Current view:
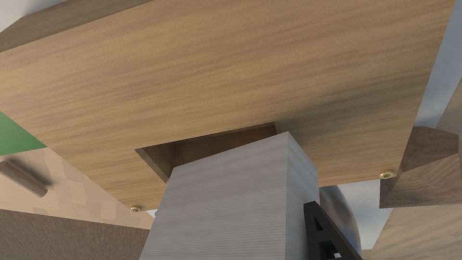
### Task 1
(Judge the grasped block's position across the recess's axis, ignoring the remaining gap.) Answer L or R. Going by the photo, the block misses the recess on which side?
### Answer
R
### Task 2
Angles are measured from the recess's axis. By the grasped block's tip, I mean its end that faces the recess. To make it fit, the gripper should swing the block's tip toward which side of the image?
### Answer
Left
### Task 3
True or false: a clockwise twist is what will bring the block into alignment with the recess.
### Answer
True
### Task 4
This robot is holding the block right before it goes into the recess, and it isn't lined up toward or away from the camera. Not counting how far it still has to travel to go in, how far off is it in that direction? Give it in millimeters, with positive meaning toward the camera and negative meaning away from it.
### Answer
+4.0 mm
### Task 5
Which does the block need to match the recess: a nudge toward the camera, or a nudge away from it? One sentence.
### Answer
It needs a nudge away from the camera.
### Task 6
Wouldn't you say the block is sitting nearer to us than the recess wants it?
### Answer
Yes
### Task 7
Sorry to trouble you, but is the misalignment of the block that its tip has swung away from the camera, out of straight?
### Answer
No
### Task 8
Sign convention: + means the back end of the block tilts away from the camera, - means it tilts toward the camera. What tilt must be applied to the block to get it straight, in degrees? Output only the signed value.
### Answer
-2
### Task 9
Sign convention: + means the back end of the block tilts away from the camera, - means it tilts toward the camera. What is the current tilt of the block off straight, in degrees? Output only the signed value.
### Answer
+2
